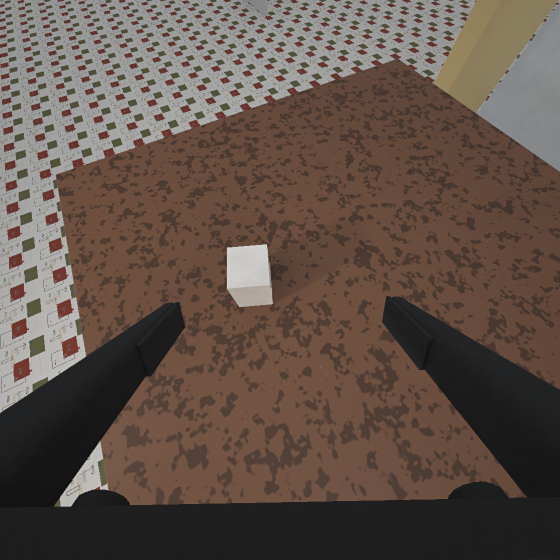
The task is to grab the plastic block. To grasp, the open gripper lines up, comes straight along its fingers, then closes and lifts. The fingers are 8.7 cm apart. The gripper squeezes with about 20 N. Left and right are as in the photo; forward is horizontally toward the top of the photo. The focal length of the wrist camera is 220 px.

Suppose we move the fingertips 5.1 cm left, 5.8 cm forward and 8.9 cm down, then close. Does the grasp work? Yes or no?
Yes
